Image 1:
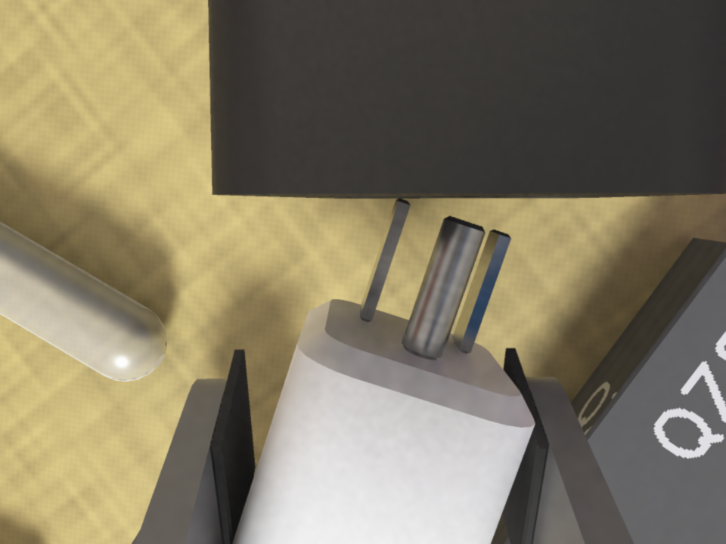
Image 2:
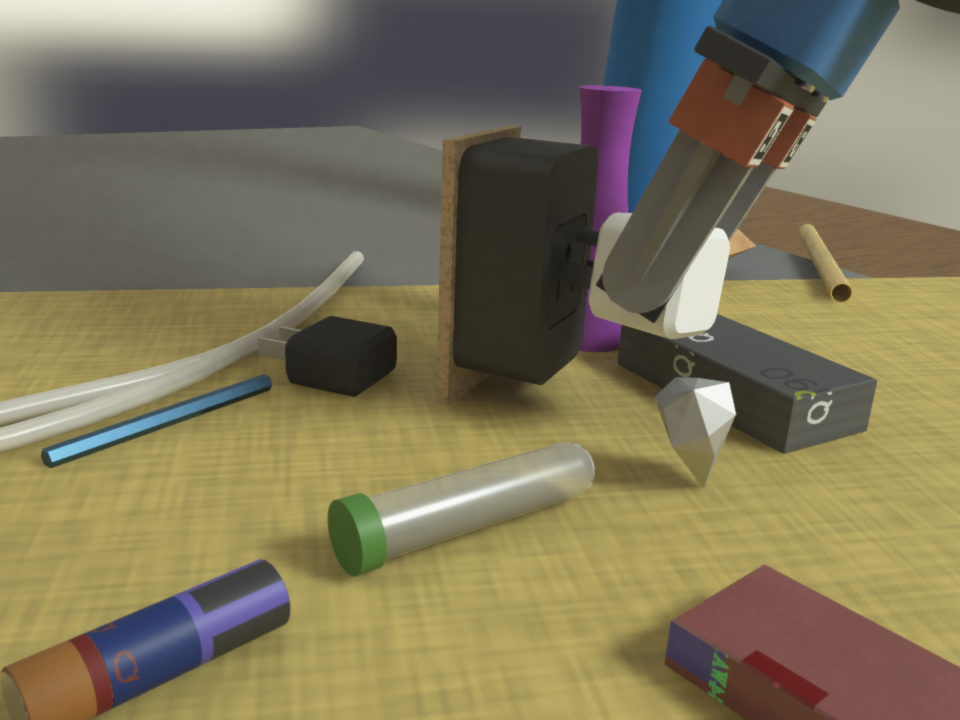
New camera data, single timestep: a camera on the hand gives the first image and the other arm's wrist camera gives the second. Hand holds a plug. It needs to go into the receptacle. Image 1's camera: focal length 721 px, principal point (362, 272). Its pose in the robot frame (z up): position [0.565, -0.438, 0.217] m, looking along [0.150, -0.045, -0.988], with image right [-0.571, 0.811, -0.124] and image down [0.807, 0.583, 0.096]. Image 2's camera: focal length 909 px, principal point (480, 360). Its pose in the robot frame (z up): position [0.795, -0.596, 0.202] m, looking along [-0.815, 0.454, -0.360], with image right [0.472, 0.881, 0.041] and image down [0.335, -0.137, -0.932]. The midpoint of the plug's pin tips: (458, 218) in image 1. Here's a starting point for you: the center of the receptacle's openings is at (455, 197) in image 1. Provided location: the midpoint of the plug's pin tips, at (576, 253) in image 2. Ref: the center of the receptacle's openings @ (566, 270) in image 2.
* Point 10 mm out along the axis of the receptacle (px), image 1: (455, 277)
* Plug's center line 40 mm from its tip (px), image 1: (351, 527)
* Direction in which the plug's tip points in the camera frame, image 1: [0.31, -0.94, -0.12]
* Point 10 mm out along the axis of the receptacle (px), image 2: (596, 275)
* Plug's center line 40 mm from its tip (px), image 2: (685, 281)
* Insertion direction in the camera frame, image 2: [-0.89, -0.20, 0.40]
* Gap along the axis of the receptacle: 2.5 mm
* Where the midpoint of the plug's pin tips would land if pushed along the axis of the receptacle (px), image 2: (568, 252)
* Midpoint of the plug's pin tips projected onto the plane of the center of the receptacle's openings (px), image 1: (458, 196)
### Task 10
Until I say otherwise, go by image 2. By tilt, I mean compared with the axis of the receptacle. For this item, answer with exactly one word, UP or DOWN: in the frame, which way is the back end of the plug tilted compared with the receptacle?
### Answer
DOWN
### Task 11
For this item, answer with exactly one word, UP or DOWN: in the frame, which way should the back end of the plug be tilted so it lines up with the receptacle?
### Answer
UP
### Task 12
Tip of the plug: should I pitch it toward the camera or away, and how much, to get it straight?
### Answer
Toward, 18°
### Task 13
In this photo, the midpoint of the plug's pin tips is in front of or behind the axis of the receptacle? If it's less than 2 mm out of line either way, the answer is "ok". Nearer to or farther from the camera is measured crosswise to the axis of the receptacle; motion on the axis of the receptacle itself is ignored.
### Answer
ok
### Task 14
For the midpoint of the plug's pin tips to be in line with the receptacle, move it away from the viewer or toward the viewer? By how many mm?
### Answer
Away, 1.3 mm
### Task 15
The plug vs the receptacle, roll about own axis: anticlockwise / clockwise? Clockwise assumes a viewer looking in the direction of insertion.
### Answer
Clockwise
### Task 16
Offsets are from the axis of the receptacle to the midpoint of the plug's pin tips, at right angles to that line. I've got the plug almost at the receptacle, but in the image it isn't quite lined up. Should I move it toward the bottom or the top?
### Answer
bottom
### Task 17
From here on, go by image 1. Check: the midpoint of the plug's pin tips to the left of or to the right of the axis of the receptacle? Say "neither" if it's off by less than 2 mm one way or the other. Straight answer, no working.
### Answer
neither
